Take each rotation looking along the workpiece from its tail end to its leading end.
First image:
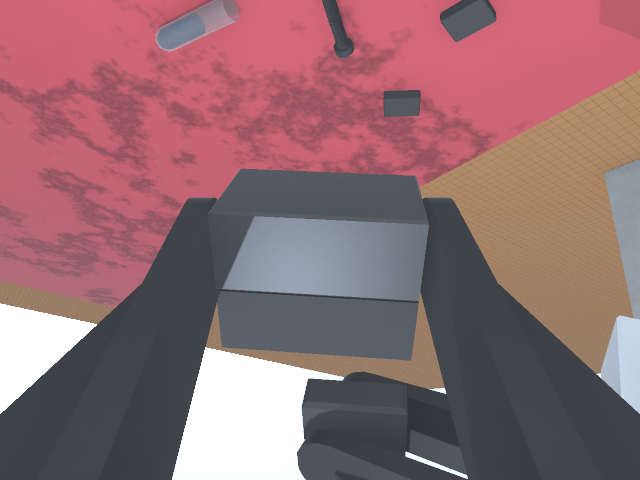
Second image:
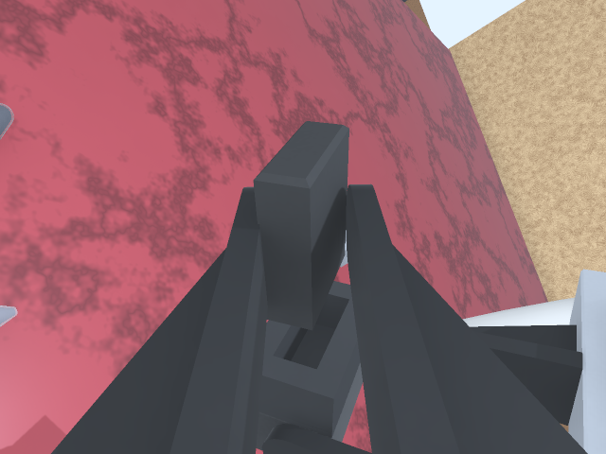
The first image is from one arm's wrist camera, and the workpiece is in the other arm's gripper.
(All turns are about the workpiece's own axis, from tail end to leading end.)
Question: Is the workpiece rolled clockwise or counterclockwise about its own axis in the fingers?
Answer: clockwise

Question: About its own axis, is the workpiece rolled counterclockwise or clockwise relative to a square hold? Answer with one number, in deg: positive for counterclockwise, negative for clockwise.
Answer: -19
